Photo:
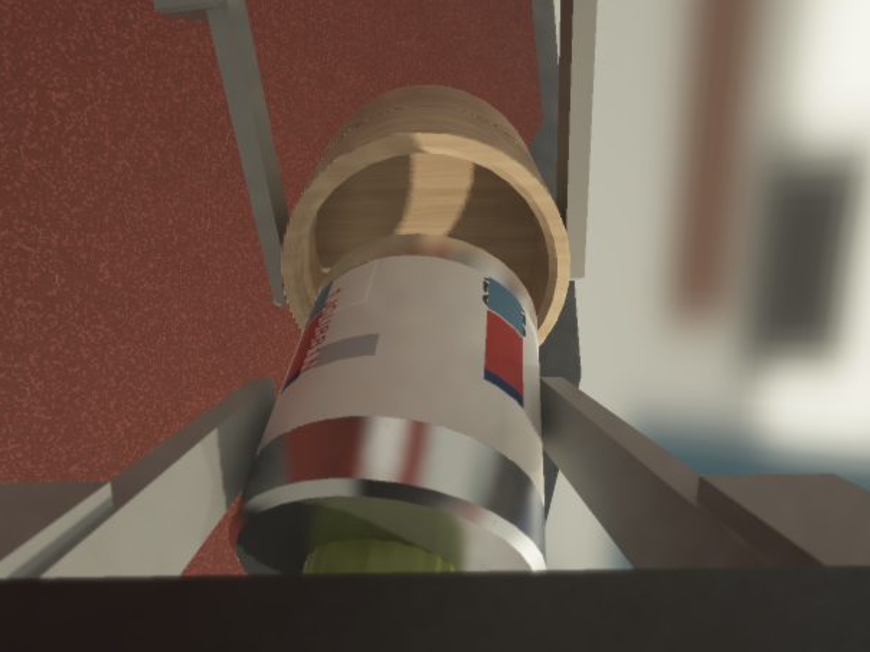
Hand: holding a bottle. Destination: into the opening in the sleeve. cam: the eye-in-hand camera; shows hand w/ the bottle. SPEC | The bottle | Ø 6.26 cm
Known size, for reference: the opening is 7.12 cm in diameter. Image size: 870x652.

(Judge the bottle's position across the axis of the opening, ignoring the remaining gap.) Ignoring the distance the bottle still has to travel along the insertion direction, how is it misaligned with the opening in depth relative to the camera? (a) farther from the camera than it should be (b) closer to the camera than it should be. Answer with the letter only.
a
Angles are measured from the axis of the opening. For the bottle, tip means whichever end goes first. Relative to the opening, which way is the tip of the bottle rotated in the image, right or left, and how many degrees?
Right, 5.7 degrees
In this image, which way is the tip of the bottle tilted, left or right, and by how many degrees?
Right, 5.7 degrees
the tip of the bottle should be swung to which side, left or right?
left
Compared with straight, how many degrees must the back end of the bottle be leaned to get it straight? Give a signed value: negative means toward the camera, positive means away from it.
-9.8°
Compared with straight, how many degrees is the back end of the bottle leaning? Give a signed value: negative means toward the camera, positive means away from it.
+9.8°
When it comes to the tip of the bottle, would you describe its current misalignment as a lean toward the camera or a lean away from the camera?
Toward
